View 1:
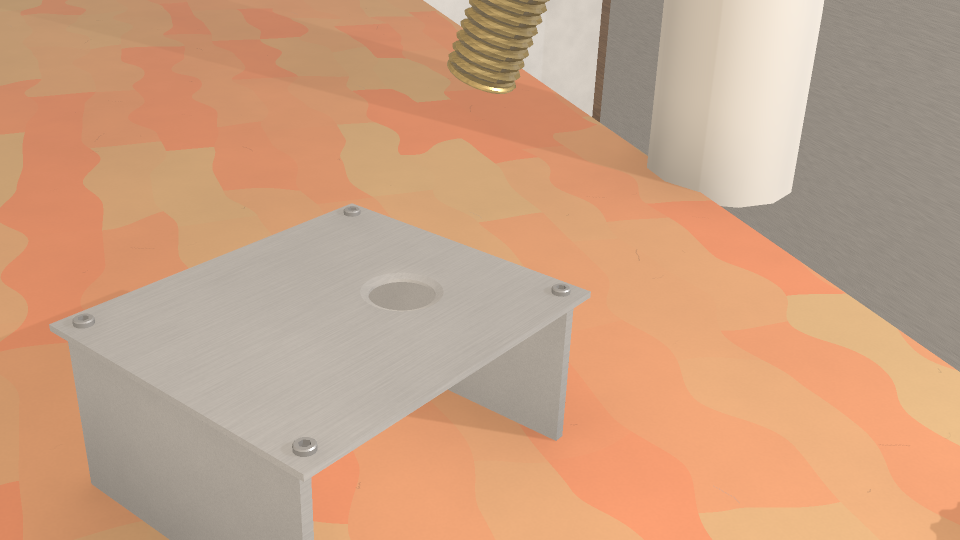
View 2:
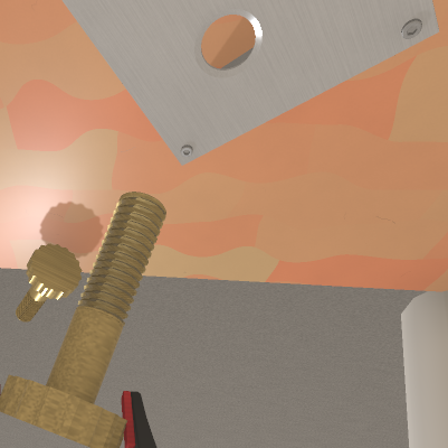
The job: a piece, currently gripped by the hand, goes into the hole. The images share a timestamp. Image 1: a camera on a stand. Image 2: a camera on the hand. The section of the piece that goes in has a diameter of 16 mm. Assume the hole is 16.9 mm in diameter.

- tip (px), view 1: (480, 77)
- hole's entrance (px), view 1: (402, 291)
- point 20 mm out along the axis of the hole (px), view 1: (402, 218)
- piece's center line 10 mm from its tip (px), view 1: (496, 34)
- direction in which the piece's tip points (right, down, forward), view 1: [-0.34, 0.79, 0.50]
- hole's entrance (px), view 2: (227, 45)
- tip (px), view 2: (142, 206)
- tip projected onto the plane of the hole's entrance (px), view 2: (170, 85)
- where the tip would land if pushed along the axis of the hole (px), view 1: (471, 318)
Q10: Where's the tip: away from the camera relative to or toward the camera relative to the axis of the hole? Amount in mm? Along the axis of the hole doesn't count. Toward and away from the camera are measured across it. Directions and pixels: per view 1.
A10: toward, 13.5 mm
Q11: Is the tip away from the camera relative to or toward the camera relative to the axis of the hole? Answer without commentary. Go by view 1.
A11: toward
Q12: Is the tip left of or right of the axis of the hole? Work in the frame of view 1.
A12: right
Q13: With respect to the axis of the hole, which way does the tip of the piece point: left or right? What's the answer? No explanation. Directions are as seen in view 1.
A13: left
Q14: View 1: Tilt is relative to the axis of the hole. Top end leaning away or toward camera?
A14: toward
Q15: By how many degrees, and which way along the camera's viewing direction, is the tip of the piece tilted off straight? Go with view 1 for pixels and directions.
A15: 6° away from the camera
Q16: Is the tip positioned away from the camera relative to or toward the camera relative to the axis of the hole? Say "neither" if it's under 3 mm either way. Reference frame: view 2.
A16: away
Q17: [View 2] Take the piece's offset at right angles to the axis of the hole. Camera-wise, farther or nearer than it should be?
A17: Farther
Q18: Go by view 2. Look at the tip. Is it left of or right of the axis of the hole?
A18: left
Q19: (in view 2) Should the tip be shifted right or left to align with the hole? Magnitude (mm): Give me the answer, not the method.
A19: right, 16.2 mm
